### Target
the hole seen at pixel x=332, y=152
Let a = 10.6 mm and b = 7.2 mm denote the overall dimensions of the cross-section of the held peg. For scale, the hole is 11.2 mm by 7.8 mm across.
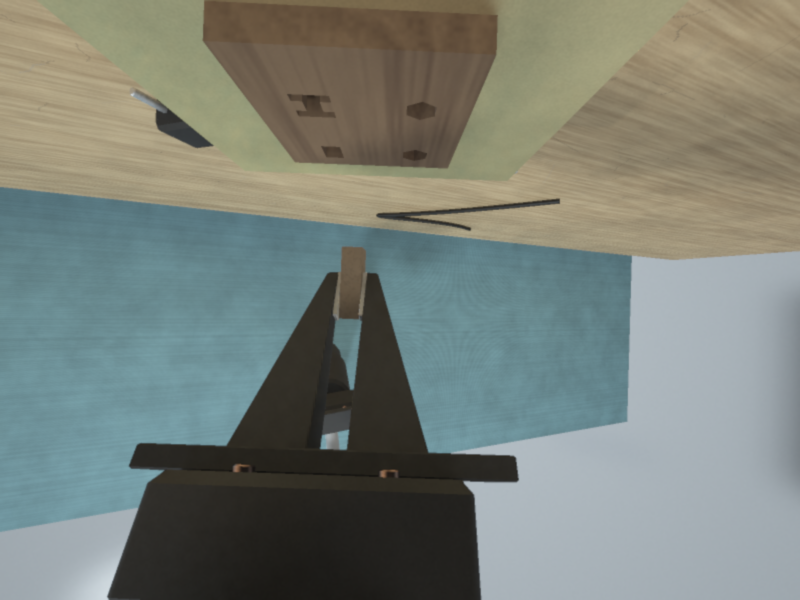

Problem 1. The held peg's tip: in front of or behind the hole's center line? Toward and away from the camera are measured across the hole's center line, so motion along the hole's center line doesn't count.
In front
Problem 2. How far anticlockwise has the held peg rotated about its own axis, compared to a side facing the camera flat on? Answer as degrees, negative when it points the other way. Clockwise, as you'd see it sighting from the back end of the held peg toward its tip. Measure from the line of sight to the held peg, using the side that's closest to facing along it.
+10
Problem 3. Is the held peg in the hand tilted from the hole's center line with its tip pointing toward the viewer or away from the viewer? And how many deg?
0°
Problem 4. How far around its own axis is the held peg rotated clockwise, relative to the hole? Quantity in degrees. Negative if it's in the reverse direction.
-2
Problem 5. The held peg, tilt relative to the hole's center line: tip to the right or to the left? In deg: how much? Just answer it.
Right, 1°
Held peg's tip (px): [354, 248]
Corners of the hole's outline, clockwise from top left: [320, 146], [340, 146], [344, 158], [326, 157]
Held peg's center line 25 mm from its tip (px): [351, 316]
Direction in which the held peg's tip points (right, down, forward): [0.04, -1.00, 0.00]
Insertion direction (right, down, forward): [0.03, -1.00, 0.01]
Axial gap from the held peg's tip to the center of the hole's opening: 43.0 mm
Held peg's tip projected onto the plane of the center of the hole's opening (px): [358, 132]
